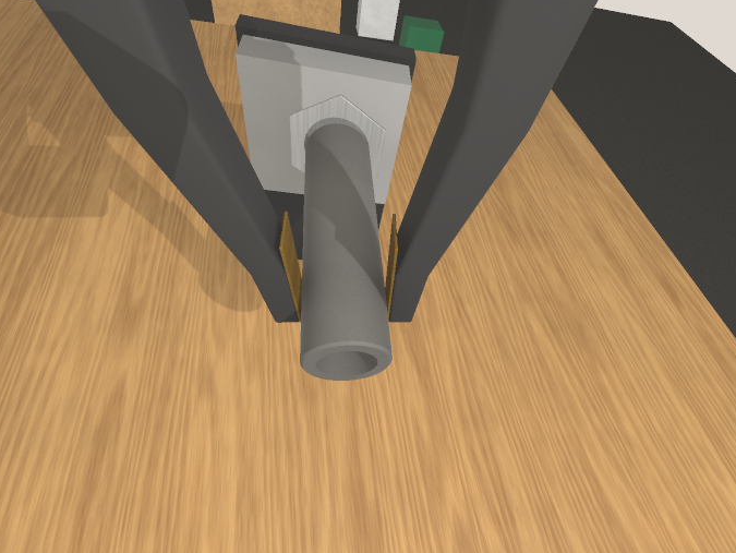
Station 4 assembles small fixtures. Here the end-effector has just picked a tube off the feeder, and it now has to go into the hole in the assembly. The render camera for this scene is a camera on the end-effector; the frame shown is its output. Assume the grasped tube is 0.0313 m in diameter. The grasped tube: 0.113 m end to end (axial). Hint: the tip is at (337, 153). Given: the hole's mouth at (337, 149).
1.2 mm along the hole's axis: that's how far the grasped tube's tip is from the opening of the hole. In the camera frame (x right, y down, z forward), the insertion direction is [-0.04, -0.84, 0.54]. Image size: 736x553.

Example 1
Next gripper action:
Swing the tube's tail end 4° left, pivoting on its tip. Shift the tube 0.5 mm left and 1.7 mm closer to the camera. Then slide it straight in.
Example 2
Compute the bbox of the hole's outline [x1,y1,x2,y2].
[304, 117, 369, 176]
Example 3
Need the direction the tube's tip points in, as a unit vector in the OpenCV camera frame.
[-0.10, -0.86, 0.51]
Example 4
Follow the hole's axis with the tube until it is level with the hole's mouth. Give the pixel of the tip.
(337, 152)
